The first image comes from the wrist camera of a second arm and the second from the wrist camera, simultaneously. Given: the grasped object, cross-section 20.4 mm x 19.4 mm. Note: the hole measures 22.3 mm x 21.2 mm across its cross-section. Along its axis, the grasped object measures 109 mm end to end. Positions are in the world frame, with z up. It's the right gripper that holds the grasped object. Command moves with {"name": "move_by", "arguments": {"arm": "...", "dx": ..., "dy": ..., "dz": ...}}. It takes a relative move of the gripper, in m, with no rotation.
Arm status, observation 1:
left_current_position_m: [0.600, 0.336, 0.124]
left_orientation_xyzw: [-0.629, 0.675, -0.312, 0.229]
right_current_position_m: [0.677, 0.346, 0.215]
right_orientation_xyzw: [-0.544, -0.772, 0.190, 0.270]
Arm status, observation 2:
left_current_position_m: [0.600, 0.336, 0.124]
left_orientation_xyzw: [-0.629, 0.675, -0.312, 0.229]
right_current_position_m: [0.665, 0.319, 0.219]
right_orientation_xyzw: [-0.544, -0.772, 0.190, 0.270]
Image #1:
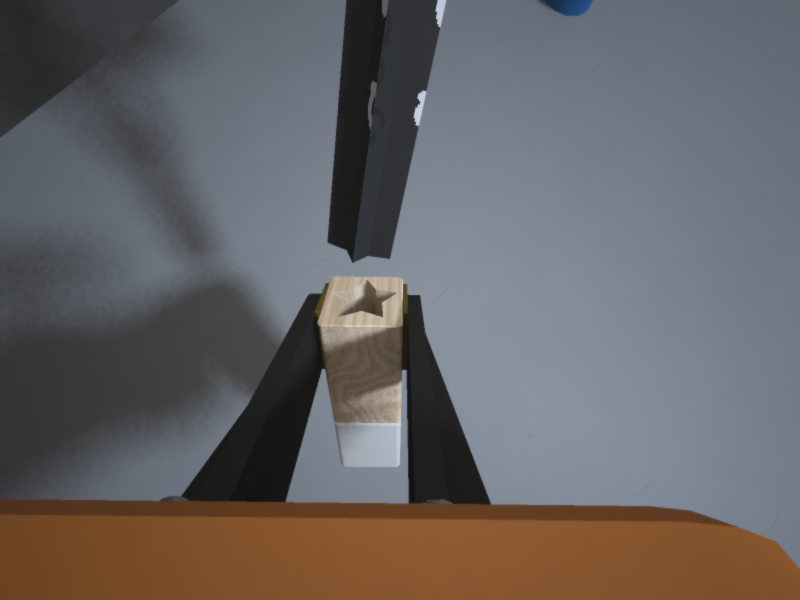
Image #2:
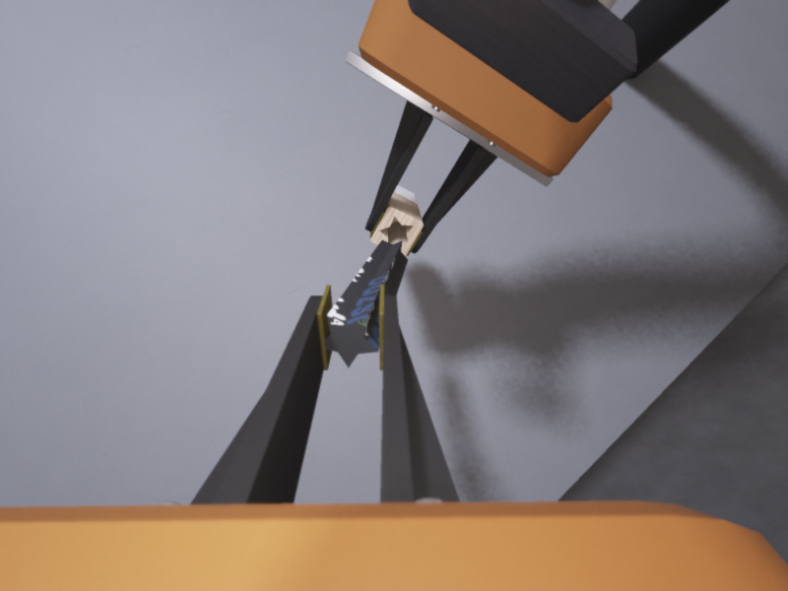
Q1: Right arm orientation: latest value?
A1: [-0.544, -0.772, 0.190, 0.270]

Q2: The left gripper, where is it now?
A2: [0.600, 0.336, 0.124]
